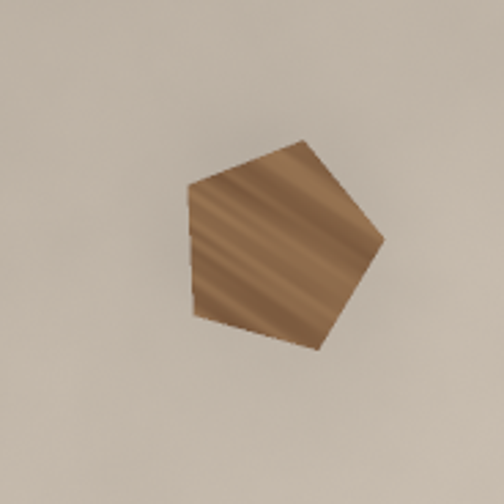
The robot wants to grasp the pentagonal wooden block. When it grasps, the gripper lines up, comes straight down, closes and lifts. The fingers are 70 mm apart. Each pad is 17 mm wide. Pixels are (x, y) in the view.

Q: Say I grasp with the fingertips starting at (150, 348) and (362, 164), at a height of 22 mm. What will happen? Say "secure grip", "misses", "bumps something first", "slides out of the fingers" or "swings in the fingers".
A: secure grip
